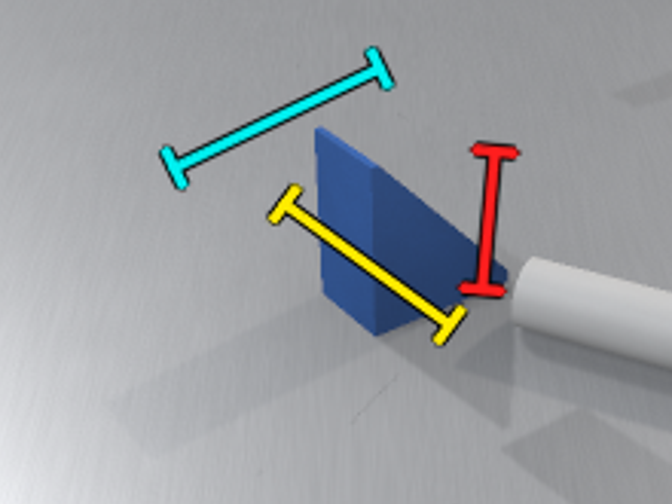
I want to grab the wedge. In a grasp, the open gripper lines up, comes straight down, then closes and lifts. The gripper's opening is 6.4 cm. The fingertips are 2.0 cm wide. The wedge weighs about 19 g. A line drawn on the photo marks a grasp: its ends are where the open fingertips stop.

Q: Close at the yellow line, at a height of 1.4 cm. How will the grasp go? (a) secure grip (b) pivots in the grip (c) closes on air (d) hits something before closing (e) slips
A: a
